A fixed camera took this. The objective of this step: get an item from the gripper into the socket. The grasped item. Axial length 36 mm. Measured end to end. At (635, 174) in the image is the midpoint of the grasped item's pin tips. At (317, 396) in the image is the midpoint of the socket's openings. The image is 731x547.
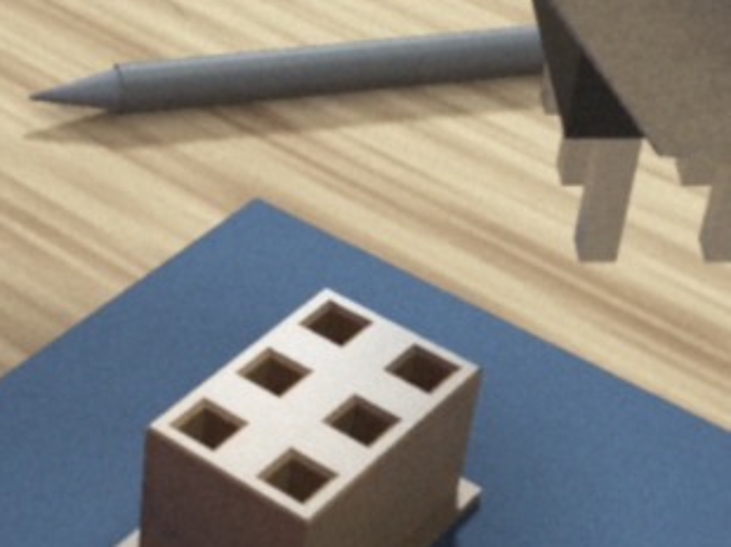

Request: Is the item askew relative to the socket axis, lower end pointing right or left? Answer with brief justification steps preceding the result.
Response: Lower end at (635, 174)
10 mm back along its center line: (653, 95)
If it were straight, that would be at (656, 92)
The difference has a component of 3.5 px left
At about 10.55 px/mm, that's 3.5 / 10.55 = 0.3 mm
Its upper end leans asin(0.3 / 10) = 2° that way, so its lower end points right
=> right
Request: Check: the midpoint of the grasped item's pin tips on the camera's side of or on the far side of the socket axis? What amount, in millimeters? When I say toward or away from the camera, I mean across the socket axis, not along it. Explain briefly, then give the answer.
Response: Lower end at (635, 174), socket at (317, 396)
Gap along the axis ≈ 29.2 mm
Pushed straight in, it lands at (581, 387)
Its miss has a component of 59.2 px away from the camera
Scale that way ≈ 5.73 px/mm
Offset = 59.2 / 5.73 = 10.3 mm
=> far side, 10.3 mm
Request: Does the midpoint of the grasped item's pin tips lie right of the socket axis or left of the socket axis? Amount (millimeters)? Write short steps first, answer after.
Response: Lower end at (635, 174), socket at (317, 396)
Gap along the axis ≈ 29.2 mm
Pushed straight in, it lands at (581, 387)
Its miss has a component of 257.4 px right
Scale that way ≈ 9.15 px/mm
Offset = 257.4 / 9.15 = 28.1 mm
=> right, 28.1 mm
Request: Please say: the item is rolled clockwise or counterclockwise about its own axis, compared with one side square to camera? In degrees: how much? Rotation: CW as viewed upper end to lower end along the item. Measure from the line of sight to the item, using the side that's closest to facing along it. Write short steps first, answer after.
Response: Across its lower end, its midline runs from (558, 174) to (714, 174)
Square to the camera, that would run from (558, 161) to (715, 188)
So it's rolled about 17° counterclockwise
=> counterclockwise, 17 deg
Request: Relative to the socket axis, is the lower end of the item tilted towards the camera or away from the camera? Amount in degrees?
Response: away, 4 deg
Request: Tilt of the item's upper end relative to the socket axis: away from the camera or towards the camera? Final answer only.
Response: towards
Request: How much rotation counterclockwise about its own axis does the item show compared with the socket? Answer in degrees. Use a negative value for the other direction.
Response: +39
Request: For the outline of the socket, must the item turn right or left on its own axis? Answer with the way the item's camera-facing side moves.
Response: left
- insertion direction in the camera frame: [0.01, 0.77, 0.63]
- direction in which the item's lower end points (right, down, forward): [0.06, 0.74, 0.67]
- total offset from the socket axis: 30.0 mm
